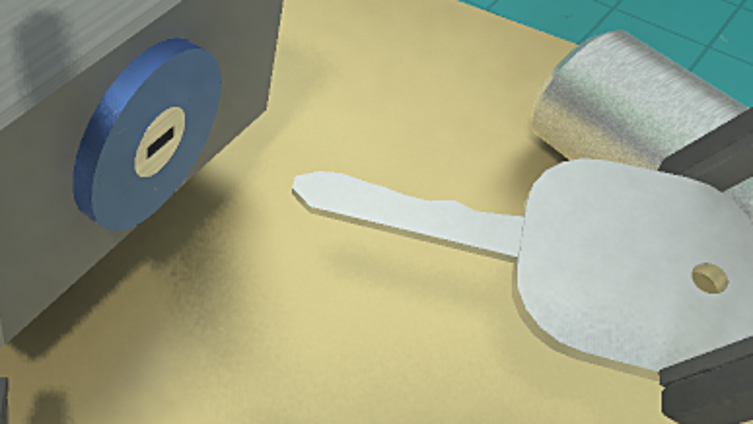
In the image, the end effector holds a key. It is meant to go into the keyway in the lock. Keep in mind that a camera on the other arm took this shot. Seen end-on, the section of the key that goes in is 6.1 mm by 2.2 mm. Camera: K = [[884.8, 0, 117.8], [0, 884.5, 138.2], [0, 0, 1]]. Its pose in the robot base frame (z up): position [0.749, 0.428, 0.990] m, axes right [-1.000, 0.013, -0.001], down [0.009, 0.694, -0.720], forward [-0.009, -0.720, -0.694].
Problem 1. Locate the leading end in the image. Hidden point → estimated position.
[293, 185]
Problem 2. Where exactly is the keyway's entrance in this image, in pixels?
[160, 142]
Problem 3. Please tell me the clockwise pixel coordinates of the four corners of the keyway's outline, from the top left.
[146, 147], [174, 124], [173, 137], [146, 160]
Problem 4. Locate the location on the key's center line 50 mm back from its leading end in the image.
[694, 280]
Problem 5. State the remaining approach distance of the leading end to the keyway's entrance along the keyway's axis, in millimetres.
21.9 mm
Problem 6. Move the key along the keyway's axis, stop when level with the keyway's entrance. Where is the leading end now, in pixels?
[170, 115]
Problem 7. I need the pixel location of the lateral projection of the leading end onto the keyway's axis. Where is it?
[281, 213]
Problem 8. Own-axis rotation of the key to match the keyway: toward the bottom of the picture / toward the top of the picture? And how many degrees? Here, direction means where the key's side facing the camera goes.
up, 18 deg
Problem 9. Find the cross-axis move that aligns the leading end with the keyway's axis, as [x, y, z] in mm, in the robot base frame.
[1.5, 1.7, -4.0]
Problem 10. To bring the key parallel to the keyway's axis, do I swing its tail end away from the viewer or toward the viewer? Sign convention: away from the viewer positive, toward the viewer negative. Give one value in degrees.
-12
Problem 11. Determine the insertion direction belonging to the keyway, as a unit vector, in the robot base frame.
[0.75, -0.66, 0.00]
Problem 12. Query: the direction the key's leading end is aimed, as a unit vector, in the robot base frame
[0.93, -0.37, -0.04]
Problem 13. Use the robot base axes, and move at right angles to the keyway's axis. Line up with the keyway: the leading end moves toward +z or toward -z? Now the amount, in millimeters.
-z, 4.0 mm
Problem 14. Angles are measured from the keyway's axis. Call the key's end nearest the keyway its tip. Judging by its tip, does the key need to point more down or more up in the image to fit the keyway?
up
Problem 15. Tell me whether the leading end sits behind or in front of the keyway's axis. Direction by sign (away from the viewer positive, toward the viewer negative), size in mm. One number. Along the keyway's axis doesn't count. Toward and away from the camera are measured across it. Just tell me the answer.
-1.6
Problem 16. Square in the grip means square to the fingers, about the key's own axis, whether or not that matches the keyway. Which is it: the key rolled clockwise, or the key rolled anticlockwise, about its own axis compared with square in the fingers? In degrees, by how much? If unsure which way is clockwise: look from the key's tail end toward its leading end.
anticlockwise, 13 deg
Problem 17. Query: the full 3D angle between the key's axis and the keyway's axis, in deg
20 deg
